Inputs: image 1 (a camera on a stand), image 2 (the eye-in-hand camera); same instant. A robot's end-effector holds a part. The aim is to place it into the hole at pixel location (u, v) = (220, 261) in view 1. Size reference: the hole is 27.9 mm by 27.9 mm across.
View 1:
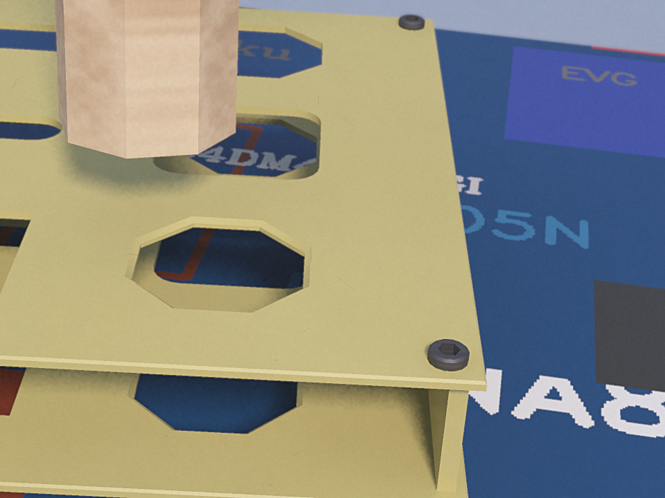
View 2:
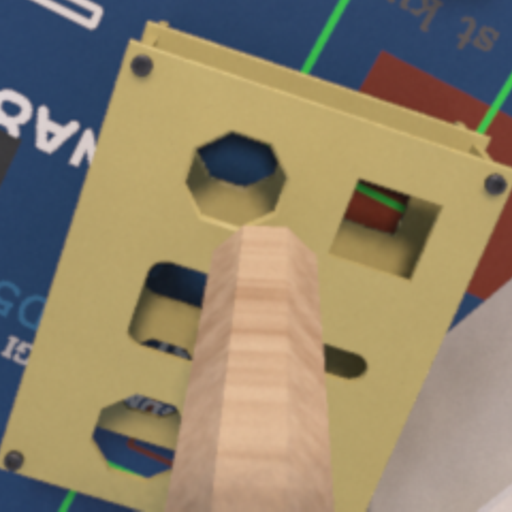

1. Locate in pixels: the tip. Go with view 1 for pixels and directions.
(146, 124)
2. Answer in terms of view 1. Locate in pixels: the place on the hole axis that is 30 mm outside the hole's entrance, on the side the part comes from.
(223, 95)
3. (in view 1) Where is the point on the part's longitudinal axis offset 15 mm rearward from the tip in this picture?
(146, 38)
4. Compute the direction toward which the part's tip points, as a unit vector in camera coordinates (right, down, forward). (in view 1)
[-0.06, 0.90, 0.44]
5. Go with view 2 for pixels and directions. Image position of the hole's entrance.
(235, 181)
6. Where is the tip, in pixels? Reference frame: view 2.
(264, 271)
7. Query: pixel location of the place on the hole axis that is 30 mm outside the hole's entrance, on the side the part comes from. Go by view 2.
(227, 240)
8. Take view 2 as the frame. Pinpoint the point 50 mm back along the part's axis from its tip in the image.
(253, 452)
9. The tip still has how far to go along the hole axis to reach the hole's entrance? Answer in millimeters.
18.3 mm
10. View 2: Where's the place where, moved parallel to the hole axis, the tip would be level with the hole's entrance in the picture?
(265, 233)
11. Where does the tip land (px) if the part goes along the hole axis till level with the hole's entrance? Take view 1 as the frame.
(148, 220)
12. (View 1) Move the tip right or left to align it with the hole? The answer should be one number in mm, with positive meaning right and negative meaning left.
12.2
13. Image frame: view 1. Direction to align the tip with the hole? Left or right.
Right
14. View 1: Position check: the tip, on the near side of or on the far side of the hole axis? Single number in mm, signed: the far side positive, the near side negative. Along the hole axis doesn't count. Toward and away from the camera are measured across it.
14.0
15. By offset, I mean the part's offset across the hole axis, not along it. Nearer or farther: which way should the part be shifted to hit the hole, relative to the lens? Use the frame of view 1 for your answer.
Nearer
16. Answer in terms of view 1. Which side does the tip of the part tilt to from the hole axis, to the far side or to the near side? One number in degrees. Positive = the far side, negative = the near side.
-4
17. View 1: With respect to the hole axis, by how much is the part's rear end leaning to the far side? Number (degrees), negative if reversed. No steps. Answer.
4
